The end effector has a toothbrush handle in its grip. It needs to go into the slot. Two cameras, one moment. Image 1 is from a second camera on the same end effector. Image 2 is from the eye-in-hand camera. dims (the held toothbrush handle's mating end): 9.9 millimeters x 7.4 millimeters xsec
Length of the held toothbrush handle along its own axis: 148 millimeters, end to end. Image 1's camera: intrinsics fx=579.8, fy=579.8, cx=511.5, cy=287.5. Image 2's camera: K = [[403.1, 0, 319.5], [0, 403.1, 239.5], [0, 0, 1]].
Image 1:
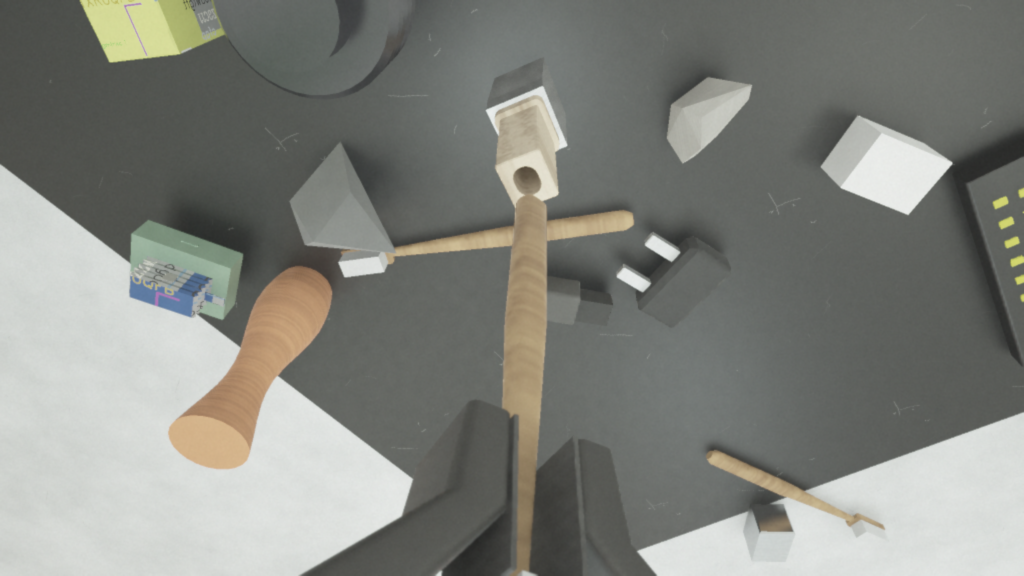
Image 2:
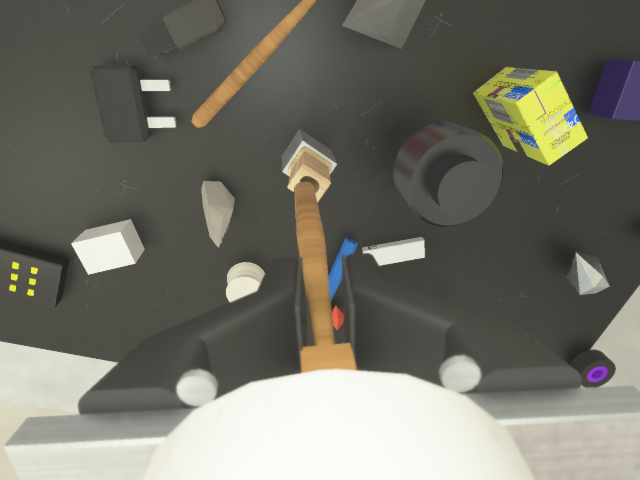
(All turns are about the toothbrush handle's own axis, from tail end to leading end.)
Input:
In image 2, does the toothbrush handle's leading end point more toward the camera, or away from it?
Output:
away
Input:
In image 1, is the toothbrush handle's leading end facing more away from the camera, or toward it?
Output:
away
